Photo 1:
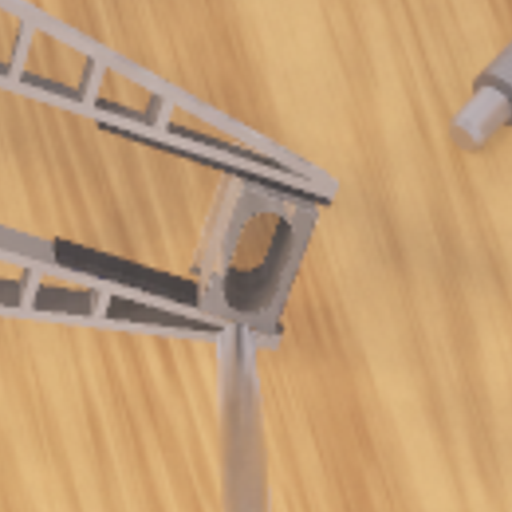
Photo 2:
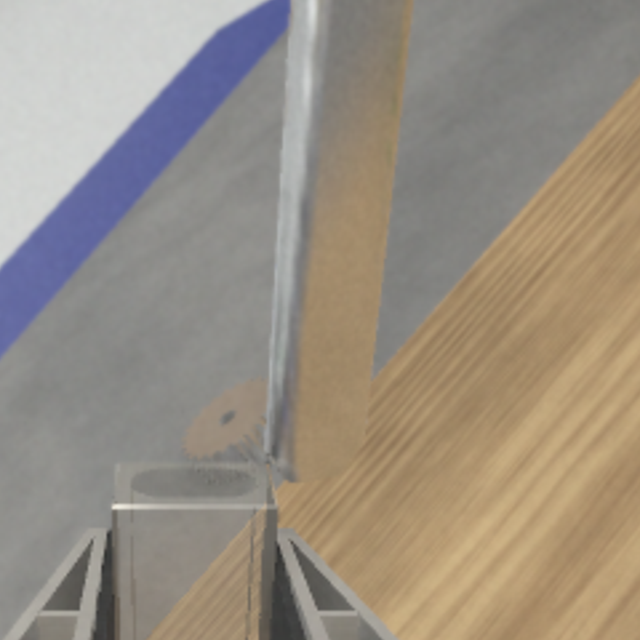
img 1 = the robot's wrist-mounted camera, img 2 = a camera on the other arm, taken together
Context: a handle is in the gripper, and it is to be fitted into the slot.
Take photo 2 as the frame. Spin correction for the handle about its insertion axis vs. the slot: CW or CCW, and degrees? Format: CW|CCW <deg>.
CW 23
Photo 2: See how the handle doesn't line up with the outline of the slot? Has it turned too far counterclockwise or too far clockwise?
counterclockwise
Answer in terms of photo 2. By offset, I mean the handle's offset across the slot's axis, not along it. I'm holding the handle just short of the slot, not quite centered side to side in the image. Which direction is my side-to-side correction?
Leftward.
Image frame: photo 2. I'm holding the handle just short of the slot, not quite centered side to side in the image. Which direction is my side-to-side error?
Rightward.
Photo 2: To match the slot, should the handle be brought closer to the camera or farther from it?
Closer
